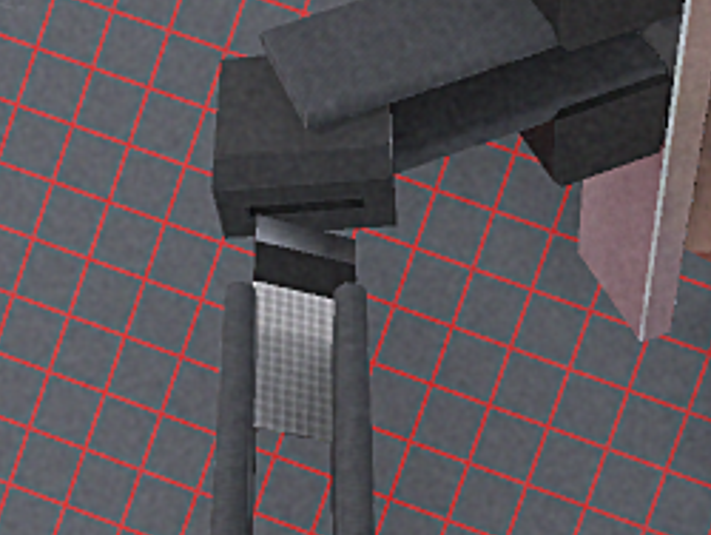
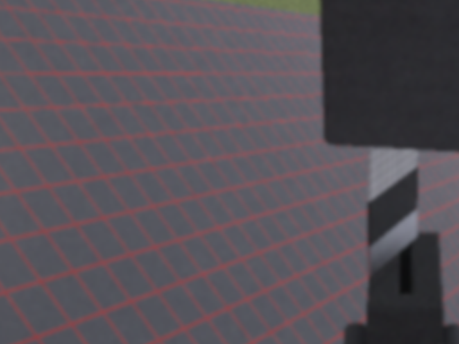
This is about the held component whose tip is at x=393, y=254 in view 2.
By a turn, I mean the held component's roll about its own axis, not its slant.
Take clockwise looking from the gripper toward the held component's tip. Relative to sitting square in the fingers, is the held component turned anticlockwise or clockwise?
clockwise
